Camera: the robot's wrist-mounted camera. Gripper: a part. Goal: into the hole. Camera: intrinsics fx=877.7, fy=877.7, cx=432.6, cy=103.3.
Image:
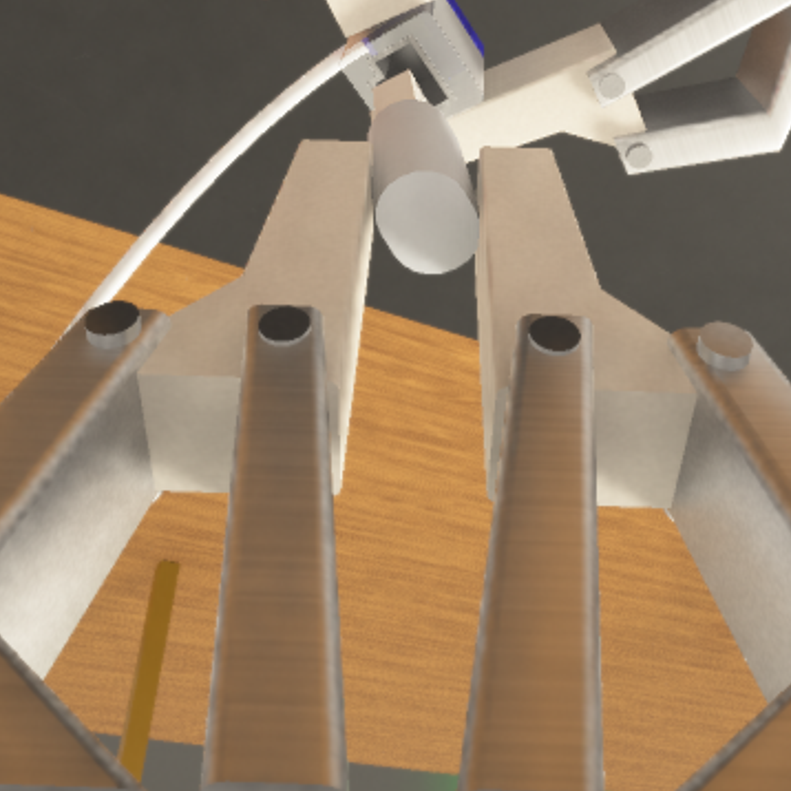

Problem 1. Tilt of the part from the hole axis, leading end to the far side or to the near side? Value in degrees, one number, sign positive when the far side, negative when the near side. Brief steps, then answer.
If it were straight, the part would be seen about 27° from end-on
It's seen about 22° from end-on
Its back end leans 27 - 22 = 5° to the near side, so its leading end points to the far side
Final answer: 5
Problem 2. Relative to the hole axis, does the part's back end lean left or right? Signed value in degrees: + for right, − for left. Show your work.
Leading end at (407, 107)
30 mm back along its center line: (423, 193)
If it were straight, that would be at (390, 210)
The difference has a component of 29.3 px right
At about 7.73 px/mm, that's 29.3 / 7.73 = 3.8 mm
Its back end leans asin(3.8 / 30) = 7° that way, so its leading end points left
Final answer: 7
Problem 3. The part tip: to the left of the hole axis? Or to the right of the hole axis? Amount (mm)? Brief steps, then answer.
Leading end at (407, 107), hole at (412, 80)
Gap along the axis ≈ 10.3 mm
Pushed straight in, it lands at (412, 81)
Its miss has a component of 0.3 px right
Scale that way ≈ 5.85 px/mm
Offset = 0.3 / 5.85 = 0.1 mm
Final answer: 0.1 mm right
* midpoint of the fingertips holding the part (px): (424, 192)
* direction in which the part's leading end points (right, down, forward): [-0.09, -0.36, 0.93]
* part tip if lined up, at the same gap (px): (407, 107)
